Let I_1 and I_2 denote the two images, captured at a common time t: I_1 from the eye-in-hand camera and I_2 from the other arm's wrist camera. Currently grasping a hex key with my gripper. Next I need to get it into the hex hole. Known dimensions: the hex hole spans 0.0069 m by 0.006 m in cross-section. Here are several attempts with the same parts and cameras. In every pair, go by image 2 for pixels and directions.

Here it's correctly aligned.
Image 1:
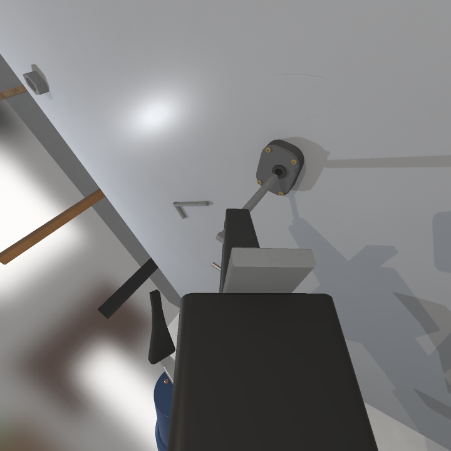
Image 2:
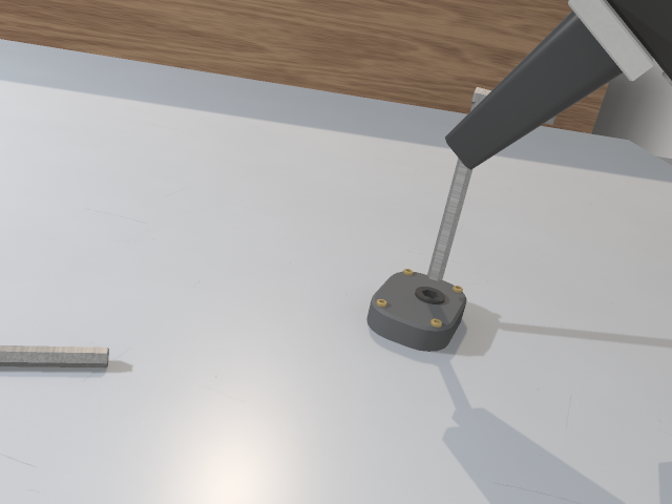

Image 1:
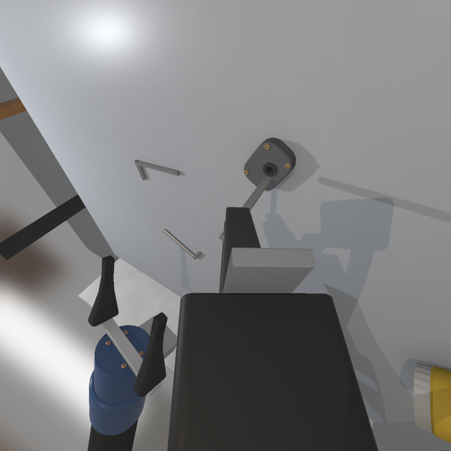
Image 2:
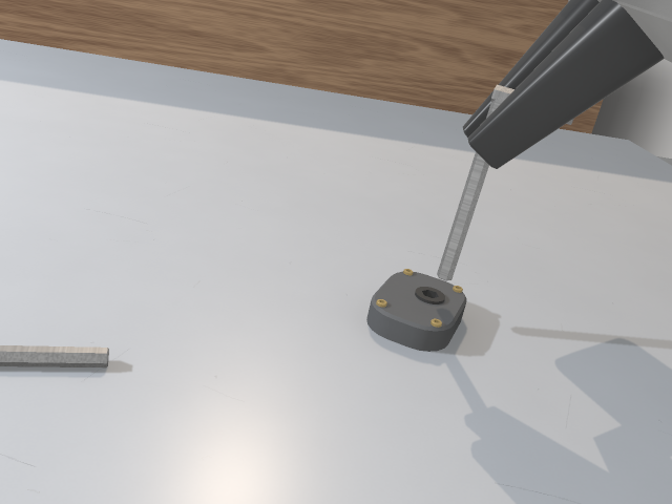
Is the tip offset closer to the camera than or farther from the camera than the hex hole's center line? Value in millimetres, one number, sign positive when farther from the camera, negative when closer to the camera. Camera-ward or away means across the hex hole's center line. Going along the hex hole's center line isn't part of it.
-1.1
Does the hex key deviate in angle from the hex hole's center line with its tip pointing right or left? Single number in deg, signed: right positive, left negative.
-2
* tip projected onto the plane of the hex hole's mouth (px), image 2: (438, 297)
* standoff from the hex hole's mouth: 8.7 mm
